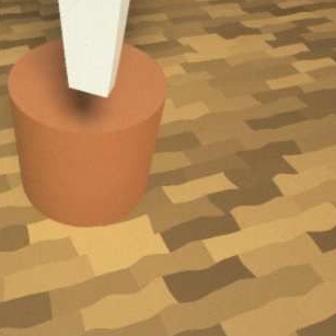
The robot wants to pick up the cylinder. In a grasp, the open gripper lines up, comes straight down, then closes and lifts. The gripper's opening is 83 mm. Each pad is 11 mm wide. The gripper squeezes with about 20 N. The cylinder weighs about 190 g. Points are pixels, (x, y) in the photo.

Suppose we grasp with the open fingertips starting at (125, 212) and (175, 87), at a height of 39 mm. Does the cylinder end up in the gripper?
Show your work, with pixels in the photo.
Way in: clear.
The fingers overlap it by 23 mm from their tips.
They meet a corner or a slope.
That's too steep for friction to hold.
Answer: No.
